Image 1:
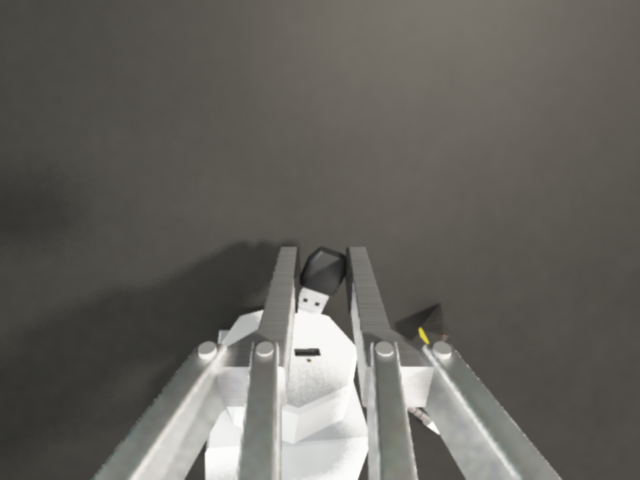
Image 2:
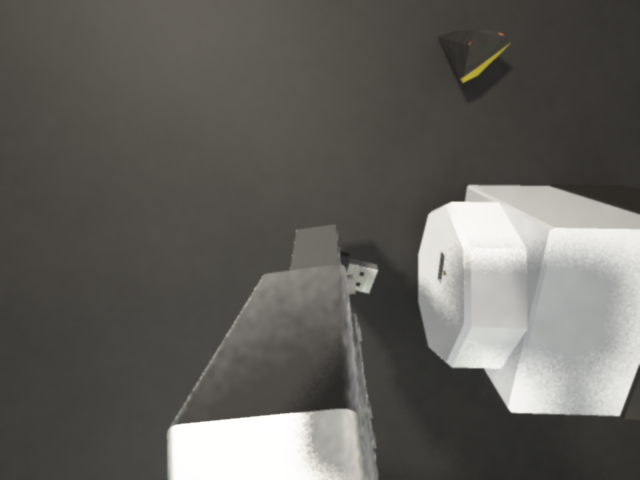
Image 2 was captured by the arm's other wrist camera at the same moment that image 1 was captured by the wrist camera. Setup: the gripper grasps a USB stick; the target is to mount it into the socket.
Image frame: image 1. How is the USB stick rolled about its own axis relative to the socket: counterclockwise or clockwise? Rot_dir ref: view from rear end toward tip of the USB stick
clockwise
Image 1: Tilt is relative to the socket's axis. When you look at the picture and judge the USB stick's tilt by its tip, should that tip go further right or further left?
The tip should go further right.
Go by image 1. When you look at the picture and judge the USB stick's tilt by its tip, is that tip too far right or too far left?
The tip is too far left.
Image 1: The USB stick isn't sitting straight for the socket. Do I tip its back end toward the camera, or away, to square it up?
Toward
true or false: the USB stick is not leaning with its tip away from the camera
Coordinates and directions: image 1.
true
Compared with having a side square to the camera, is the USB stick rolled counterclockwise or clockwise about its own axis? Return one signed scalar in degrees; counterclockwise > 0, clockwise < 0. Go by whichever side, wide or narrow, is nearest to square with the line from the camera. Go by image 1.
14
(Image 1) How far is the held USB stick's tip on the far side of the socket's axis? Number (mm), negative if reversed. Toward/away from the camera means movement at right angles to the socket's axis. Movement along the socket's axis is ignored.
-3.6
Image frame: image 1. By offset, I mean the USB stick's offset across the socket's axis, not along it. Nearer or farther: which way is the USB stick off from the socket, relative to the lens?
Nearer
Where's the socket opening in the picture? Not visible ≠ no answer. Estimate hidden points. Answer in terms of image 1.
[307, 352]
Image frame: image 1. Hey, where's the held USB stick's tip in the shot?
[306, 309]
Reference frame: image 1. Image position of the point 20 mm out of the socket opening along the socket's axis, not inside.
[313, 319]
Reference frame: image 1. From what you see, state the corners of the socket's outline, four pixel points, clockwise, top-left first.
[293, 348], [319, 348], [321, 356], [294, 356]
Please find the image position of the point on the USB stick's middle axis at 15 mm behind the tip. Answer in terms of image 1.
[319, 281]
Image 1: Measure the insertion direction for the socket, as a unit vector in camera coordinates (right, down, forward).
[-0.16, 0.88, 0.45]
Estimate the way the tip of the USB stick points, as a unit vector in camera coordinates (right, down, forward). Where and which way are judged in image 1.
[-0.38, 0.85, 0.38]
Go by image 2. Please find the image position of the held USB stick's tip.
[373, 279]
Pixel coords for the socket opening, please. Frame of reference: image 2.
[441, 267]
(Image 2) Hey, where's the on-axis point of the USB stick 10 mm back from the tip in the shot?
[349, 273]
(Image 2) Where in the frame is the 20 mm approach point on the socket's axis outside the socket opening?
[392, 266]
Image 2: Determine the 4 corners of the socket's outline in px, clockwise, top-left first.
[441, 251], [444, 255], [441, 284], [437, 278]
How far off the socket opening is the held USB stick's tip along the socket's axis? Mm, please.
27.8 mm
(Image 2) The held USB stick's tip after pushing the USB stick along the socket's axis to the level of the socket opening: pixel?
[441, 280]
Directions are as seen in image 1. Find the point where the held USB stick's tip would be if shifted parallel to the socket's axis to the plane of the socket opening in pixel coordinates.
[298, 356]
